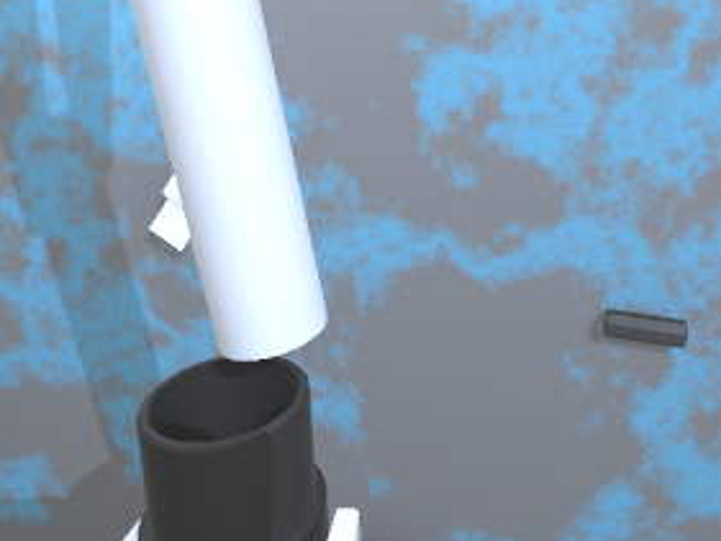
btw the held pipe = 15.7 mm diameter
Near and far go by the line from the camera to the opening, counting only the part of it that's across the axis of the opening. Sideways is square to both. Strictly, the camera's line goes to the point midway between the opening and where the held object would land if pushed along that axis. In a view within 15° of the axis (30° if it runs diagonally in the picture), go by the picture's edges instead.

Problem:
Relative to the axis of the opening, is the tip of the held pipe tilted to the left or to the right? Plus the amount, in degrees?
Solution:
right, 8°

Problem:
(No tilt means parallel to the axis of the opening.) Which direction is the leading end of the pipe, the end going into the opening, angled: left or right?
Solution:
right

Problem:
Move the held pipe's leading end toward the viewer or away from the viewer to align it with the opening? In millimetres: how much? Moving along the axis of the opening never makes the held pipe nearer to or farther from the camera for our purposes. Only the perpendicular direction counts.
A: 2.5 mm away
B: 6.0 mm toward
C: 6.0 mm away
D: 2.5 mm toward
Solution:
B

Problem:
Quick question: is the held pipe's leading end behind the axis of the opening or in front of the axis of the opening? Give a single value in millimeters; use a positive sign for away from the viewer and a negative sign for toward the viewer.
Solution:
+6.0
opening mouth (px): (226, 395)
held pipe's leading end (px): (274, 330)
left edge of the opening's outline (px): (147, 411)
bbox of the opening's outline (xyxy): [147, 356, 299, 442]
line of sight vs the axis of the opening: 59°
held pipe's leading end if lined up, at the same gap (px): (222, 360)
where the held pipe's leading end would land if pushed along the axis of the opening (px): (276, 362)
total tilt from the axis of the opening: 8°
